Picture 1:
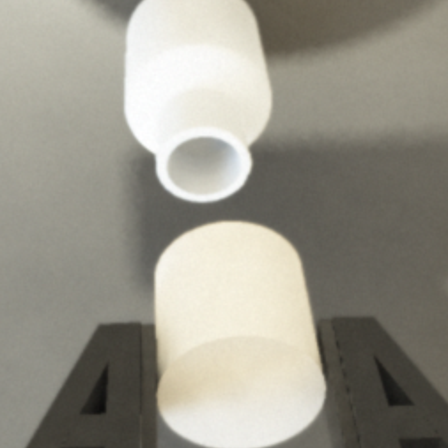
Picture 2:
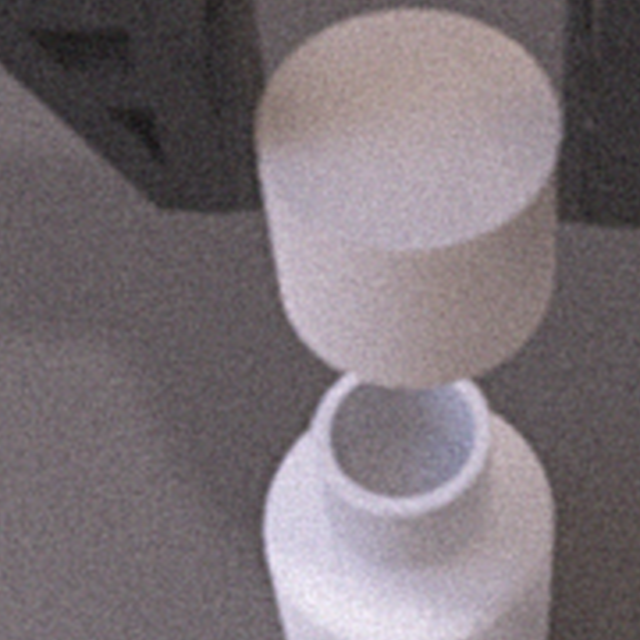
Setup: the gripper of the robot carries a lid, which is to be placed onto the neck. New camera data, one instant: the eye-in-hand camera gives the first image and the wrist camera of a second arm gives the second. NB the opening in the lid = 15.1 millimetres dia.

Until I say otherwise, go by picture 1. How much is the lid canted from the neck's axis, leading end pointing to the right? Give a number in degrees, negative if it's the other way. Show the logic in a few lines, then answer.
Leading end at [228, 275]
10 mm back along its center line: [235, 342]
If it were straight, that would be at [235, 342]
The difference has a component of 0.0 px to the left
At about 8.54 px/mm, that's 0.0 / 8.54 = 0.0 mm
Its back end leans asin(0.0 / 10) = 0° that way
So: 0
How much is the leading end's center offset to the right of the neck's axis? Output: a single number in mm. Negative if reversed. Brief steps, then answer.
Leading end at [228, 275], neck at [203, 166]
Gap along the axis ≈ 21.9 mm
Pushed straight on, it lands at [216, 161]
Its miss has a component of 12.8 px to the right
Scale that way ≈ 6.68 px/mm
Offset = 12.8 / 6.68 = 1.9 mm
So: 1.9
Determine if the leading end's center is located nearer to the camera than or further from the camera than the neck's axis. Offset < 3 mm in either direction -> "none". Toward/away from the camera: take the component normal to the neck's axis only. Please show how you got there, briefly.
Picture 1: leading end at [228, 275], neck at [203, 166]
Picture 2: leading end at [417, 272], neck at [402, 432]
Let g be the gap along the axis, d the offset away from picture 1's camera, and s the offset to the right in picture 1
s ≈ 1.9 mm
In picture 1 it looks 13.7 mm out along the axis: 0.65 g + 0.76 d - 0.01 s = 13.7
In picture 2 it looks 10.8 mm out along the axis: 0.47 g - 0.88 d - 0.05 s = 10.8
Solving: g = 21.9 mm, d = -0.7 mm
So: none
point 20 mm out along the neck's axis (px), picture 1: [212, 269]
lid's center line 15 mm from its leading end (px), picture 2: [409, 142]
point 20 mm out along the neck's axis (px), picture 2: [391, 296]
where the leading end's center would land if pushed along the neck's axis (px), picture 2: [427, 423]
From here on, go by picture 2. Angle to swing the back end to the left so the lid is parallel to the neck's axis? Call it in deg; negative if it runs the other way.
0
